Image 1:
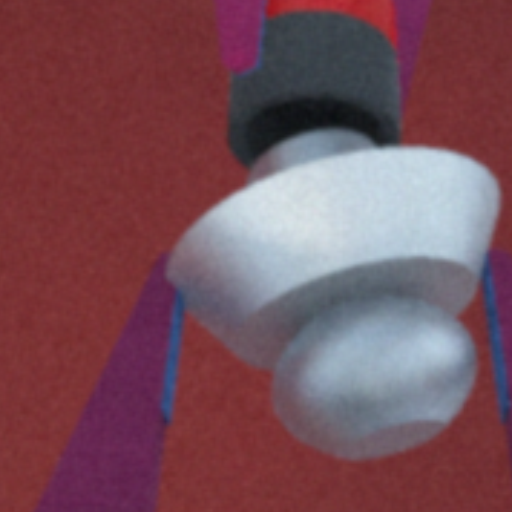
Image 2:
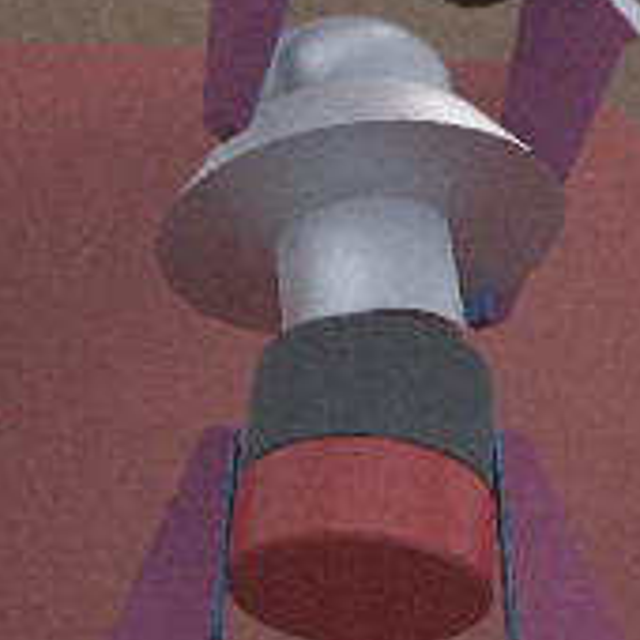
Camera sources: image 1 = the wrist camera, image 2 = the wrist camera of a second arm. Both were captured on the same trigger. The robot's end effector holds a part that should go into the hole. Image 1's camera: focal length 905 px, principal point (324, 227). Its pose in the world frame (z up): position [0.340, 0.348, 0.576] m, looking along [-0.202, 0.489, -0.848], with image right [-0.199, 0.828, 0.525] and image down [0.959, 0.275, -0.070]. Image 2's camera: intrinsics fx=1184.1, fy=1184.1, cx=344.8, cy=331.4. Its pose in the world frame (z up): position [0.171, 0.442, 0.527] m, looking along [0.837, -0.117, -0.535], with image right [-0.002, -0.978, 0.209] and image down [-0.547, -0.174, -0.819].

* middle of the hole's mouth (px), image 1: (314, 143)
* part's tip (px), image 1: (312, 169)
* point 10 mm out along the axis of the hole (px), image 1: (313, 191)
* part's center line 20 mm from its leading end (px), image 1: (342, 271)
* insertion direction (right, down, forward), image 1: [0.00, -0.87, 0.49]
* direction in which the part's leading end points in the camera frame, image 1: [-0.25, -0.85, 0.47]
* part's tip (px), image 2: (376, 349)
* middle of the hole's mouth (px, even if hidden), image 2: (372, 383)
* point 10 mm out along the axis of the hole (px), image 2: (377, 321)
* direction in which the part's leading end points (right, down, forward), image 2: [0.11, 0.89, -0.44]
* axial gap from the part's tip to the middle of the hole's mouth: 6 mm
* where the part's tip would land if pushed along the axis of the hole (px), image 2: (374, 384)
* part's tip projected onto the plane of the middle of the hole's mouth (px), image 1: (312, 142)
